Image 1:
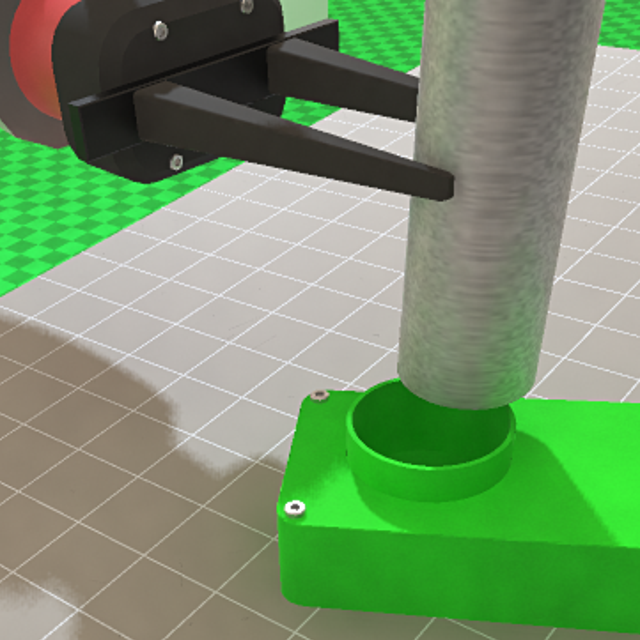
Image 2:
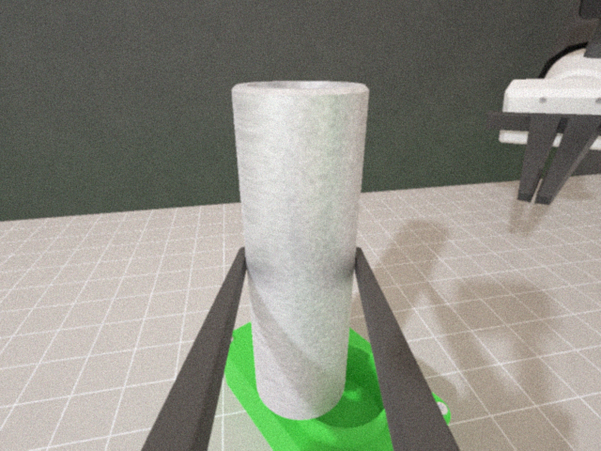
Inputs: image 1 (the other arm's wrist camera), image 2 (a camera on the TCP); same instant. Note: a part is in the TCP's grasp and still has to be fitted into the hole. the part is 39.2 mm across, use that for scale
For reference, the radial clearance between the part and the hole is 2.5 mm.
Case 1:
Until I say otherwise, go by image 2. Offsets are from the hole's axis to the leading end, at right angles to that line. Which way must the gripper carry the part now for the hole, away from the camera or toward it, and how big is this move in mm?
Away from the camera, 5 mm.
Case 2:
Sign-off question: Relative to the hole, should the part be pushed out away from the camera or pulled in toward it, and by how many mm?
Out away from the camera, 5 mm
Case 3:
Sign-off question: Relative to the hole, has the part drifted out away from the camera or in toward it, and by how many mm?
In toward the camera, 5 mm
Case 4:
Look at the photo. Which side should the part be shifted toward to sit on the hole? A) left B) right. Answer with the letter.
B
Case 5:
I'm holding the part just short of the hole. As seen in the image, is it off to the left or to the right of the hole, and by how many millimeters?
To the left, 18 mm
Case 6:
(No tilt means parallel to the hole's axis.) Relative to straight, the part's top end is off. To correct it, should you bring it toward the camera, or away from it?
toward
